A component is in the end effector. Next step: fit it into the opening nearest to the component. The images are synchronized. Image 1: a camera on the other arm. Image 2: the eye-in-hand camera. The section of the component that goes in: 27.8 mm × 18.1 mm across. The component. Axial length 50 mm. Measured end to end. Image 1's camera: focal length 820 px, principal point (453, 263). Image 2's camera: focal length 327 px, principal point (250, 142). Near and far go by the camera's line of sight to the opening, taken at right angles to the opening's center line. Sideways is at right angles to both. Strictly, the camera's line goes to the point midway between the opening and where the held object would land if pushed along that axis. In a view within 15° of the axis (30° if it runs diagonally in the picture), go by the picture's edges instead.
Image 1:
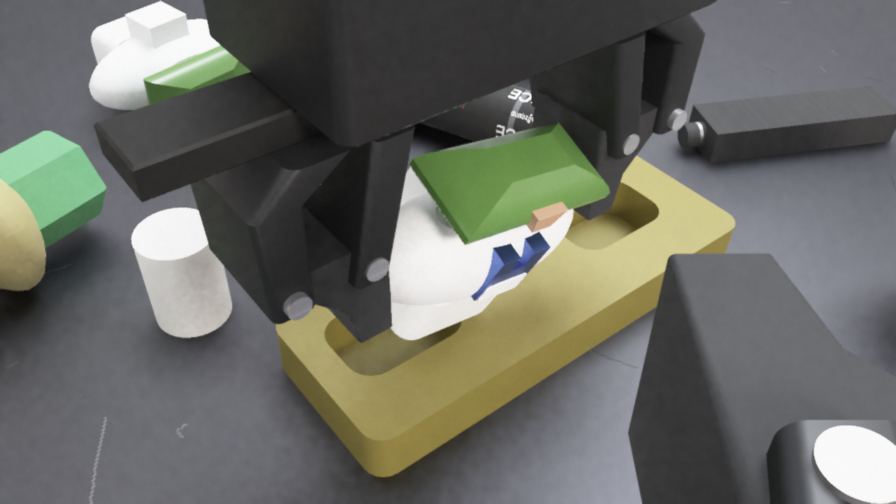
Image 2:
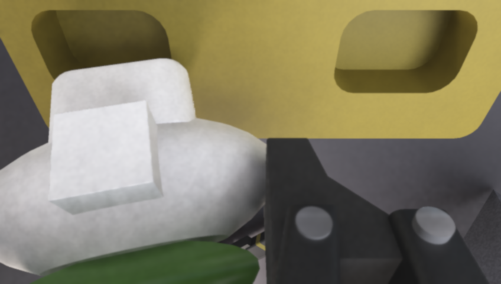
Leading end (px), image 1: (426, 296)
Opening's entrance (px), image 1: (393, 325)
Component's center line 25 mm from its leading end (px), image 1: (473, 234)
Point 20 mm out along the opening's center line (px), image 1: (391, 263)
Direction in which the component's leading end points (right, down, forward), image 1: [-0.42, 0.55, 0.72]
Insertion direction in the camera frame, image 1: [-0.02, 0.74, 0.68]
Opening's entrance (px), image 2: (106, 55)
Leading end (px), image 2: (128, 89)
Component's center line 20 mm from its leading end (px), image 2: (133, 169)
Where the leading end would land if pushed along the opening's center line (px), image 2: (138, 70)
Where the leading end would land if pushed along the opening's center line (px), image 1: (426, 322)

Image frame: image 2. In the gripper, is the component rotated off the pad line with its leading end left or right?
Left

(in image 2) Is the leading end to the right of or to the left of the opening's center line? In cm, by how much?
0.78 cm right

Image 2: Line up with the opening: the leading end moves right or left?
Left

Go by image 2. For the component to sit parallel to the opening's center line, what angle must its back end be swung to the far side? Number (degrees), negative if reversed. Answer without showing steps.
-10

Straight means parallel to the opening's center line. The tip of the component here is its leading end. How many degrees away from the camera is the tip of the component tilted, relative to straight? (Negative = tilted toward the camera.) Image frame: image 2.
-10°

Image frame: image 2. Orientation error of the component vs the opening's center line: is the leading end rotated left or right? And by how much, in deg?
23° left

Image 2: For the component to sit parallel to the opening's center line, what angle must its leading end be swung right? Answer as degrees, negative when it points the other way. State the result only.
23

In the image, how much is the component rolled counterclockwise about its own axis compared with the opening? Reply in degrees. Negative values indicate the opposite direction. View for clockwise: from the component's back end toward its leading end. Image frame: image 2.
0

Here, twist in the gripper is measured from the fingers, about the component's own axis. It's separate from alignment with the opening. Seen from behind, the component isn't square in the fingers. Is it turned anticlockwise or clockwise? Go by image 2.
clockwise

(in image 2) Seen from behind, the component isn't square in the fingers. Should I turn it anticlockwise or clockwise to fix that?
anticlockwise
